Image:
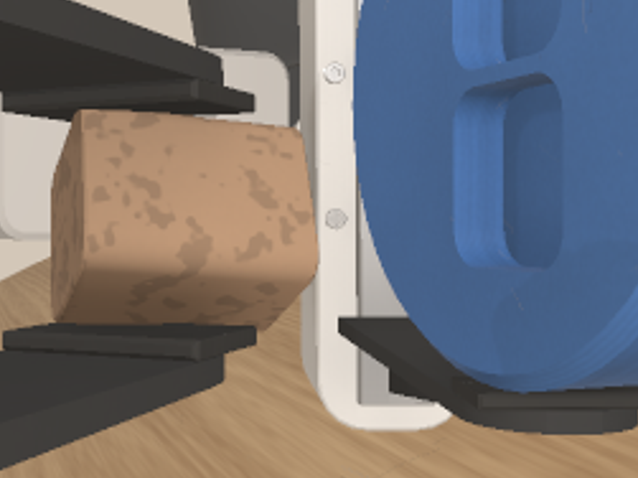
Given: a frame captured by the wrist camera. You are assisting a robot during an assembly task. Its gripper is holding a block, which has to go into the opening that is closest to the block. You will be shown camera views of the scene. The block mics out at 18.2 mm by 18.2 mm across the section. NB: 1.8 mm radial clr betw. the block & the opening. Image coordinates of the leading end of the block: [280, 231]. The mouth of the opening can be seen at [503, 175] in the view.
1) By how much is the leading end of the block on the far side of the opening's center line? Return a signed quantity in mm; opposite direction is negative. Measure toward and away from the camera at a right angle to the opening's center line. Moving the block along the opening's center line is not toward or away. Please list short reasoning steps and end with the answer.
Leading end at [280, 231], opening at [503, 175]
Gap along the axis ≈ 26.5 mm
Pushed straight in, it lands at [491, 229]
Its miss has a component of 12.0 px further from the camera
Scale that way ≈ 4.88 px/mm
Offset = 12.0 / 4.88 = 2.5 mm
Answer: 2.5
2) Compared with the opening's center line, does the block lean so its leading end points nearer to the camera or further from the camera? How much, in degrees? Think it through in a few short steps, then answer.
Leading end at [280, 231]
20 mm back along its center line: [100, 218]
If it were straight, that would be at [100, 233]
The difference has a component of 0.2 px nearer to the camera
At about 1.92 px/mm, that's 0.2 / 1.92 = 0.1 mm
Its back end leans asin(0.1 / 20) = 0° that way
Answer: 0°
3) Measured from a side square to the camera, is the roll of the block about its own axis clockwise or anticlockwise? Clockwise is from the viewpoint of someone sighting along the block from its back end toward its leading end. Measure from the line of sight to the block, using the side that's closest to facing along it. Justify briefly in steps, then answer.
Across its leading end, its midline runs from [271, 160] to [289, 308]
Square to the camera, that would run from [286, 149] to [273, 314]
So it's rolled about 29° anticlockwise
Answer: anticlockwise
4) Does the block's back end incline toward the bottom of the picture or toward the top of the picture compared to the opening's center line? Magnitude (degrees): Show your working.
Leading end at [280, 231]
20 mm back along its center line: [100, 218]
If it were straight, that would be at [100, 233]
The difference has a component of 15.7 px toward the top of the picture
At about 9.66 px/mm, that's 15.7 / 9.66 = 1.6 mm
Its back end leans asin(1.6 / 20) = 5° that way, so its leading end points toward the bottom of the picture
Answer: up, 5°
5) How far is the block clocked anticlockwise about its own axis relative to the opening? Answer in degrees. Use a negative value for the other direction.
28
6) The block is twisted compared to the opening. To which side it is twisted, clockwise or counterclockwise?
Counterclockwise
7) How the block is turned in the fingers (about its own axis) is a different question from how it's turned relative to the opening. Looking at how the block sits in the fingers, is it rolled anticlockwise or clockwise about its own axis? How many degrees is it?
anticlockwise, 28°
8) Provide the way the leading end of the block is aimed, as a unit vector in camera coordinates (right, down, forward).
[0.95, 0.07, 0.31]
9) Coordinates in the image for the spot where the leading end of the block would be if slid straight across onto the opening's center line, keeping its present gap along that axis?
[288, 173]
